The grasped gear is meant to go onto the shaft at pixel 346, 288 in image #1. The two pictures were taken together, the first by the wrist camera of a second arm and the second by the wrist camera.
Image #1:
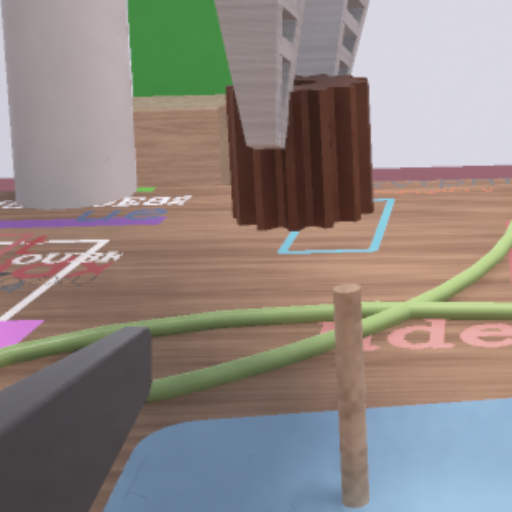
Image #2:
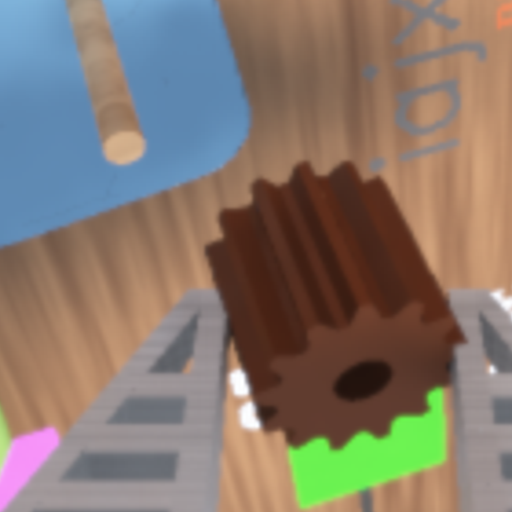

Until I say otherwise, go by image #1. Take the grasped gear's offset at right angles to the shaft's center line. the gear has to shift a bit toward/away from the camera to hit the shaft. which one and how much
away, 16.2 mm
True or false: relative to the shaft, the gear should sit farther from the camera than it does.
True
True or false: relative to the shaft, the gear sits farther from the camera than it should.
False
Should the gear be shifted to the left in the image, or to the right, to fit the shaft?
It should be shifted to the right.
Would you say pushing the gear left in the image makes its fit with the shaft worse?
Yes
